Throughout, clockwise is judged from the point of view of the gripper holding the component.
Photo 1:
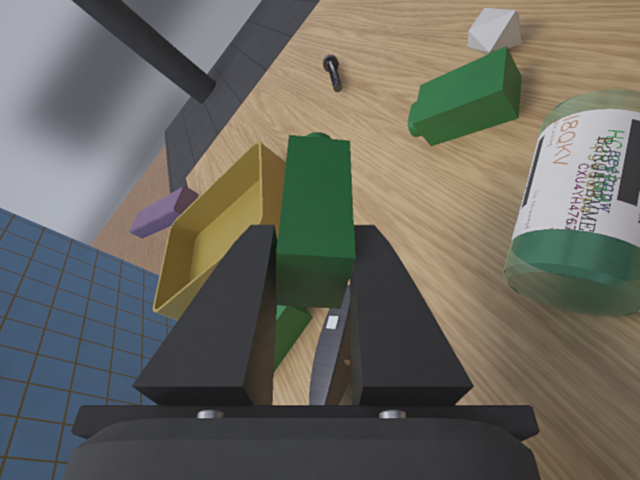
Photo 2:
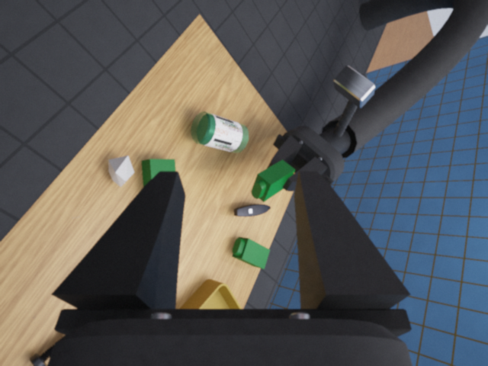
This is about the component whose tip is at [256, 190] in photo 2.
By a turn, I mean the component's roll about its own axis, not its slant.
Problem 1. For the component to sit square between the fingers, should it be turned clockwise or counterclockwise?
counterclockwise

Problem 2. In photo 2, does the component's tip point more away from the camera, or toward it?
toward

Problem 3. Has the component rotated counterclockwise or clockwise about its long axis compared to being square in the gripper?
clockwise
